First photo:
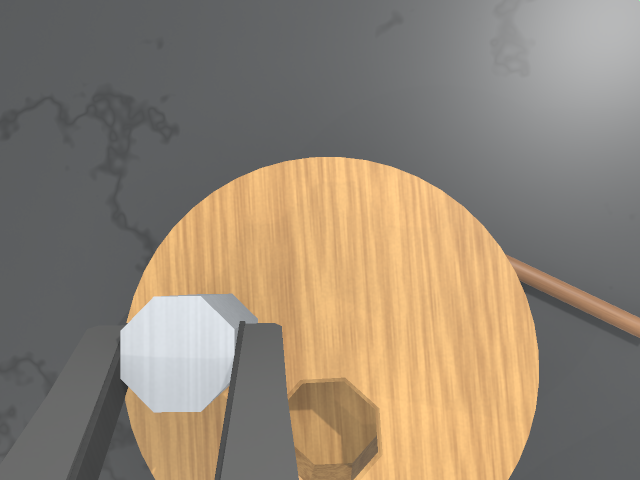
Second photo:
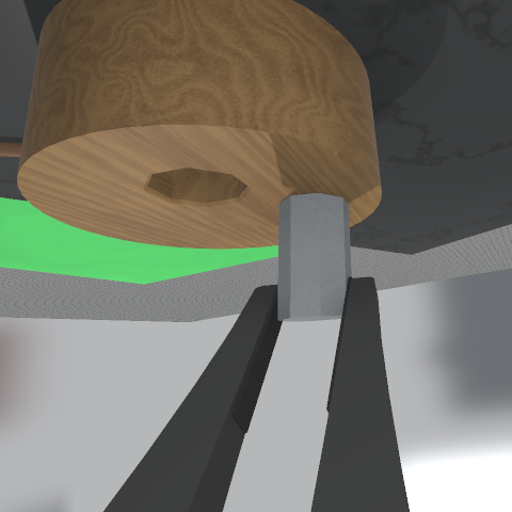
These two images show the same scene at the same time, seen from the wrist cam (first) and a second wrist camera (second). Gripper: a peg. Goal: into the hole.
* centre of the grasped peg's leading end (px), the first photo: (214, 337)
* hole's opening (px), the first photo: (326, 434)
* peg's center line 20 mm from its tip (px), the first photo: (196, 345)
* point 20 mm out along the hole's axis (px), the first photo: (319, 457)
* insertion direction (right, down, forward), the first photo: [0.08, 0.06, 1.00]
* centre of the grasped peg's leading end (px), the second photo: (314, 205)
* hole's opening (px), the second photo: (199, 189)
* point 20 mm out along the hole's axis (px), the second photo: (197, 259)
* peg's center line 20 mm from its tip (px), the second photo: (315, 265)
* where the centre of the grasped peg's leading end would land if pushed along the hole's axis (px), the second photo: (314, 202)
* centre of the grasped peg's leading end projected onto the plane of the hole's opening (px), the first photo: (215, 337)
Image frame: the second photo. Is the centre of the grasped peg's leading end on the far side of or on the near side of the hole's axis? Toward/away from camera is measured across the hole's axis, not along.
far side
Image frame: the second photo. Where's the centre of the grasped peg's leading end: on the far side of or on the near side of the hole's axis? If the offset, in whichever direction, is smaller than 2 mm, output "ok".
far side
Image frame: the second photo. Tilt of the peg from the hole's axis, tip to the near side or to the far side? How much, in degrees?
2 deg to the near side
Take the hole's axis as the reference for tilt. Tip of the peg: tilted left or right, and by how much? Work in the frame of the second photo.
Right by 2°
